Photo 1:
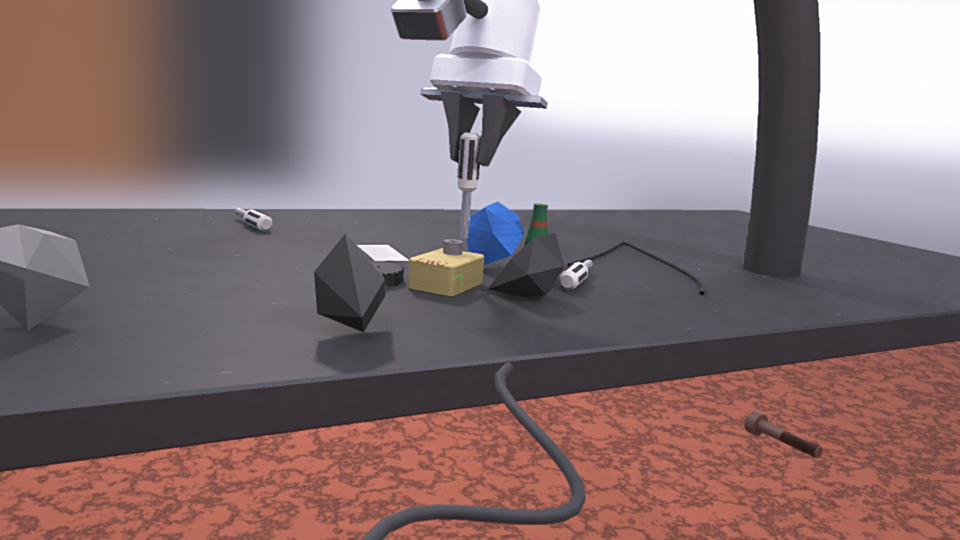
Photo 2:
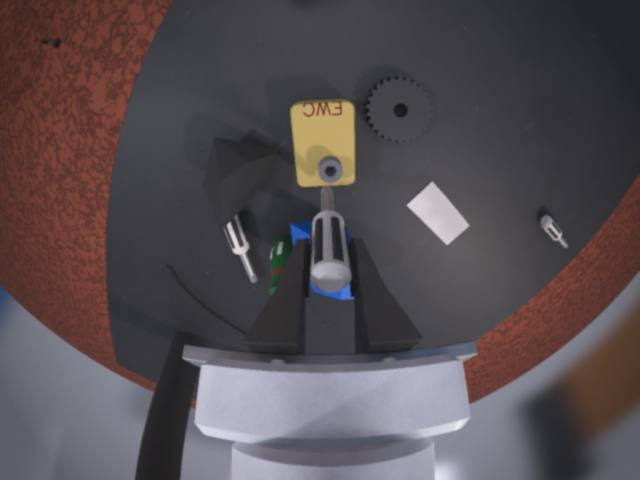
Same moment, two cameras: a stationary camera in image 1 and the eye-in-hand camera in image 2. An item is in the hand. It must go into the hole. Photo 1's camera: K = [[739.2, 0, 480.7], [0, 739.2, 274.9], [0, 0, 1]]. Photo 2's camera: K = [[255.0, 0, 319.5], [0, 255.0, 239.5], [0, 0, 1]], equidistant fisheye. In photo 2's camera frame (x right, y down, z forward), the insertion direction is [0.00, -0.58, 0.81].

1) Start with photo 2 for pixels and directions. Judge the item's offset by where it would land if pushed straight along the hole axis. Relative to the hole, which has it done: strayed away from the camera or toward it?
away

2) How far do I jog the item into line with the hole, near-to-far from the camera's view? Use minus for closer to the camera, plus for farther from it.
-12.7 mm
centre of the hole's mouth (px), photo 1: [453, 241]
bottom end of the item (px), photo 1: [463, 237]
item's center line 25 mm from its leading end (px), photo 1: [465, 208]
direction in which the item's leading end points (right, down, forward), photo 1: [-0.07, 0.97, 0.23]
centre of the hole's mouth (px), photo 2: [330, 171]
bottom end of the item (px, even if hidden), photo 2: [326, 190]
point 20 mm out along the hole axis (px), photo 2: [331, 183]
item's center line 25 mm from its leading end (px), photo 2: [327, 207]
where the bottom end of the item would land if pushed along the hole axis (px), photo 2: [326, 189]
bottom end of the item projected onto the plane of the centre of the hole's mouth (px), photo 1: [463, 239]

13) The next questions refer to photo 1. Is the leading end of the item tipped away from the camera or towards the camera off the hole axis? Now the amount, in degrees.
0°
